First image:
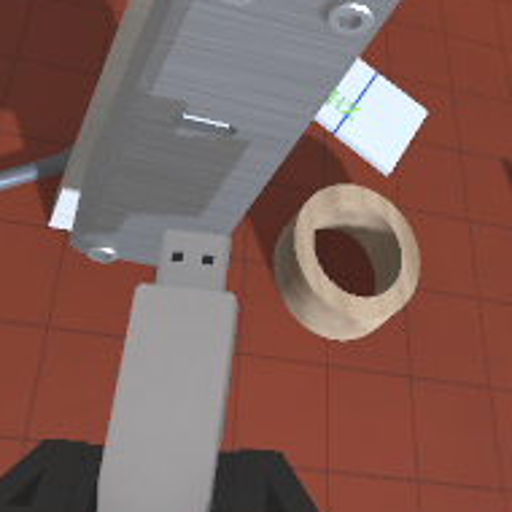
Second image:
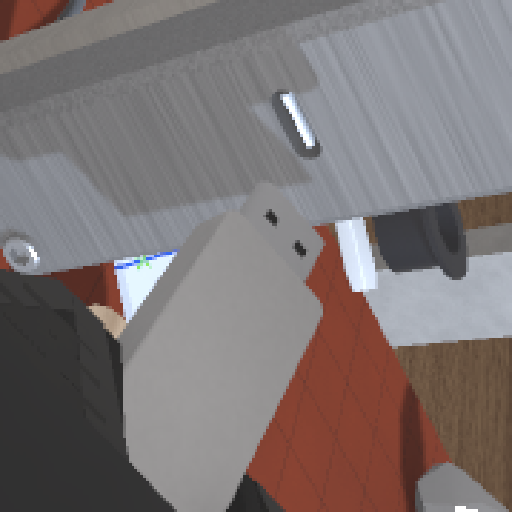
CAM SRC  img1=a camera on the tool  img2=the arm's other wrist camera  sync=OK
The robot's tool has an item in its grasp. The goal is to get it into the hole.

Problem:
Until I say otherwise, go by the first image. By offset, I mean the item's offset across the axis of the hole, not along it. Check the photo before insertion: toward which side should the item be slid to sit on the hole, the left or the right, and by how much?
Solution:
The left, 0.7 mm

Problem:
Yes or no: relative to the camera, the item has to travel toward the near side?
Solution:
No

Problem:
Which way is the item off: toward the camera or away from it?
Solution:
Toward the camera, 3.5 mm.

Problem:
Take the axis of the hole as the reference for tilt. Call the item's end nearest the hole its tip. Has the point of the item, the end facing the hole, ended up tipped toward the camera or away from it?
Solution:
Toward the camera

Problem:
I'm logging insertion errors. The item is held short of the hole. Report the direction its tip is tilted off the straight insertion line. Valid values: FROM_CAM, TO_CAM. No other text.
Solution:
TO_CAM

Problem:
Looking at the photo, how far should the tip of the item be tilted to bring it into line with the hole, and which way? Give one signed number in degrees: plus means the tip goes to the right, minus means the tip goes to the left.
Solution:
-2°

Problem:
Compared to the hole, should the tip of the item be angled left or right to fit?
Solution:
Left.

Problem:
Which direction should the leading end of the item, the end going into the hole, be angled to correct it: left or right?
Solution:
left
